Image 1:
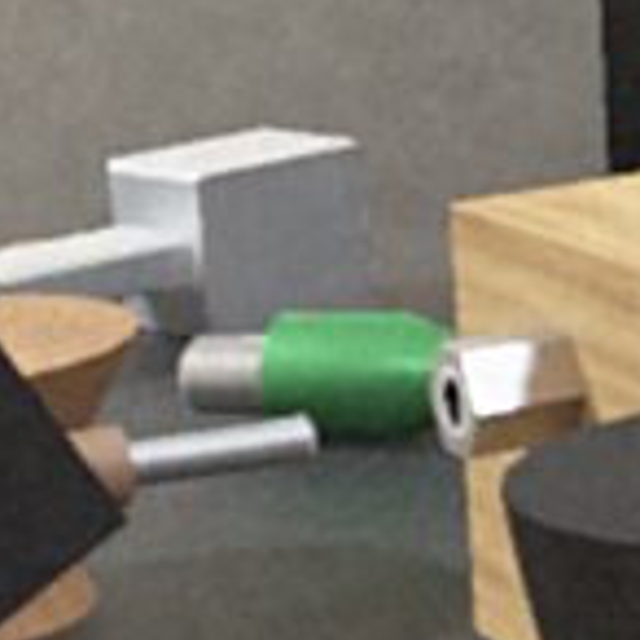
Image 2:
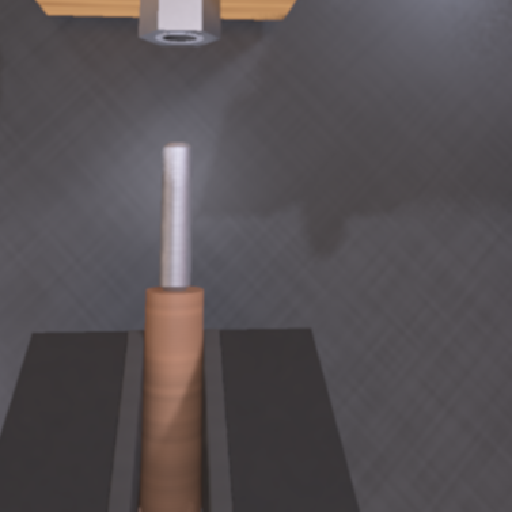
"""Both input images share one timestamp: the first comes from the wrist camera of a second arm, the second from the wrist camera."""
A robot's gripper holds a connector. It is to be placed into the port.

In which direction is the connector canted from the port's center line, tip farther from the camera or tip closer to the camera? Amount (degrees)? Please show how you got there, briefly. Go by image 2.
If it were straight, the connector would be seen about 87° from end-on
It's seen about 86° from end-on
Its rear end leans 87 - 86 = 1° closer to the camera, so its tip points farther from the camera
Answer: Farther, 1°
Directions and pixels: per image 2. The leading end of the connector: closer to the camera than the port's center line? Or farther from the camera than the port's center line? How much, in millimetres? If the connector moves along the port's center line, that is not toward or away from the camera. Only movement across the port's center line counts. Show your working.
Image 2: tip at (177, 143), port at (179, 38)
Image 1: tip at (310, 438), port at (453, 401)
Let g be the gap along the axis, d the offset away from image 2's camera, and s the offset to the right in image 2
s ≈ 0.1 mm
In image 2 it looks 14.0 mm out along the axis: 0.98 g + 0.22 d = 14.0
In image 1 it looks 1.1 mm across the axis (down is positive): 0.97 d + 0.25 s = 1.1
Solving: g = 14.0 mm, d = 1.1 mm
Answer: Farther, 1.1 mm
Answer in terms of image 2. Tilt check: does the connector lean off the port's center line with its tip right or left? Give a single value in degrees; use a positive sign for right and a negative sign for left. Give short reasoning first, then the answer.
Tip at (177, 143)
30 mm back along its center line: (172, 397)
If it were straight, that would be at (172, 396)
The difference has a component of 0.3 px right
At about 8.34 px/mm, that's 0.3 / 8.34 = 0.0 mm
Its rear end leans asin(0.0 / 30) = 0° that way
Answer: 0
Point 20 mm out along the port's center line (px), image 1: (248, 437)
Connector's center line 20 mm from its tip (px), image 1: (100, 470)
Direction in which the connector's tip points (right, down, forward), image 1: [0.95, -0.17, 0.25]
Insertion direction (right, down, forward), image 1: [0.95, -0.19, 0.24]
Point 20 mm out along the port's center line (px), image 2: (176, 189)
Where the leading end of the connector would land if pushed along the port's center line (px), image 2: (180, 39)
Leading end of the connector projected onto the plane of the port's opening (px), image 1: (454, 413)
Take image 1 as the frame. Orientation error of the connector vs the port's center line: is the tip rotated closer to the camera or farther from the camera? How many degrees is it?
0°
